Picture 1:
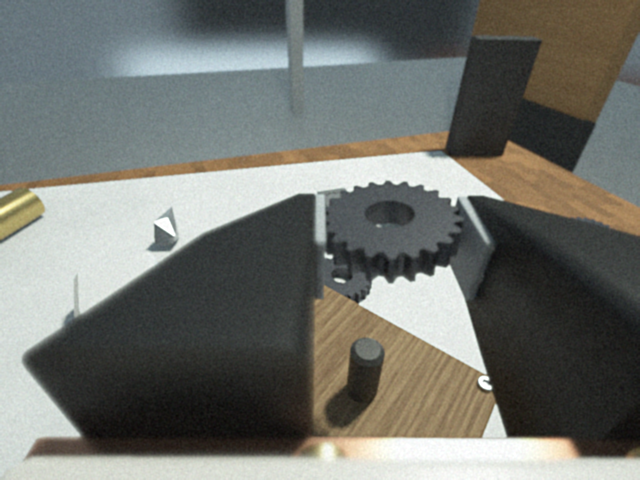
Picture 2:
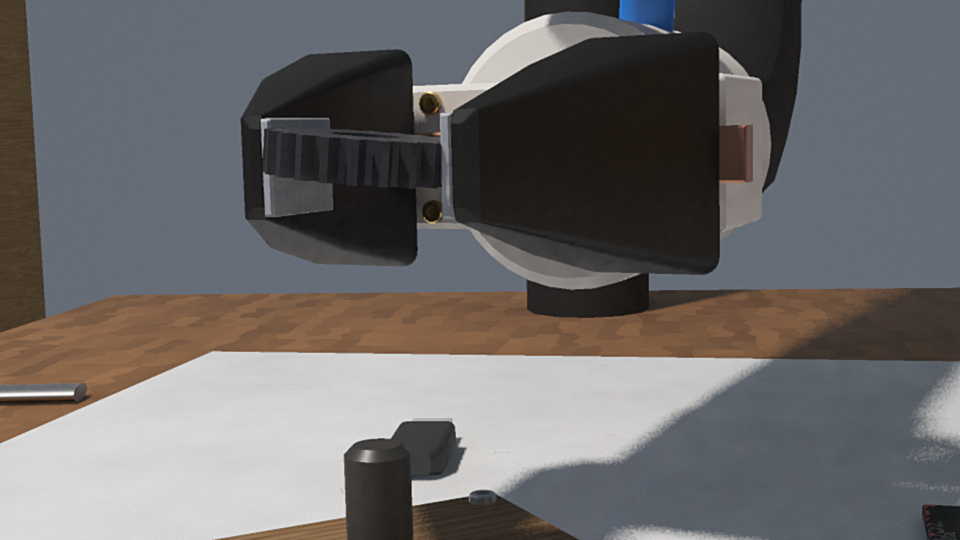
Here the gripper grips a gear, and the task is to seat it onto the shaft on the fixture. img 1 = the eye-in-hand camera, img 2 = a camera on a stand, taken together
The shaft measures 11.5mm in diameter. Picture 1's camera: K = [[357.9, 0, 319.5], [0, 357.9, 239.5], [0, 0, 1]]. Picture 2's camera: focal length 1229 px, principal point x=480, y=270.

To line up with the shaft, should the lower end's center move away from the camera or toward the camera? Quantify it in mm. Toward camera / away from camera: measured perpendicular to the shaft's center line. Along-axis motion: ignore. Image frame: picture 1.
Toward, 0.3 mm
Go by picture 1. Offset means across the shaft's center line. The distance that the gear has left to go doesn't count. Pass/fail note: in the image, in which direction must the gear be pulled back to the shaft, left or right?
Left
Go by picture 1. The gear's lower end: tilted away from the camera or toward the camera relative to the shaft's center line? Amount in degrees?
Away, 2°
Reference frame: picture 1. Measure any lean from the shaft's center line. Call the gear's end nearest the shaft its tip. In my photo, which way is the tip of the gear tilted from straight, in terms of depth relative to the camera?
Away from the camera
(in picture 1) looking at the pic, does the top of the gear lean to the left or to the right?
left
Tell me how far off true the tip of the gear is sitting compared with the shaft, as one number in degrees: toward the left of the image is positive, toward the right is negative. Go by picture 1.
-6°
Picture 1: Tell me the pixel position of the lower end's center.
x=388, y=237
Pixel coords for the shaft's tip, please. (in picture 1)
x=367, y=348
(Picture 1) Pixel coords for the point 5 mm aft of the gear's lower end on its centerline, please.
x=389, y=220
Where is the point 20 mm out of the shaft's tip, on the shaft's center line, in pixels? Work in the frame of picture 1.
x=374, y=306
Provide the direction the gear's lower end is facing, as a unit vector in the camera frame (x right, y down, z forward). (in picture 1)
[0.09, 0.79, 0.61]
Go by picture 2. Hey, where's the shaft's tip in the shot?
x=376, y=444
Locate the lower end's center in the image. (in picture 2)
x=363, y=177
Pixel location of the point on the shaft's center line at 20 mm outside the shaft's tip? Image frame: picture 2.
x=372, y=328
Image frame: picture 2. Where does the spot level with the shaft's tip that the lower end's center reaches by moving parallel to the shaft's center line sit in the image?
x=372, y=443
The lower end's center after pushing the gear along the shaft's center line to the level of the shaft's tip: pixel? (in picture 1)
x=370, y=348
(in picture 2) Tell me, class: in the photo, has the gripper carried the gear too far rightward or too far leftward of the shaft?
It has carried it too far leftward.
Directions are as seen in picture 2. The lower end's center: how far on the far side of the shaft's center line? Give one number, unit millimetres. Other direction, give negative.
0.4
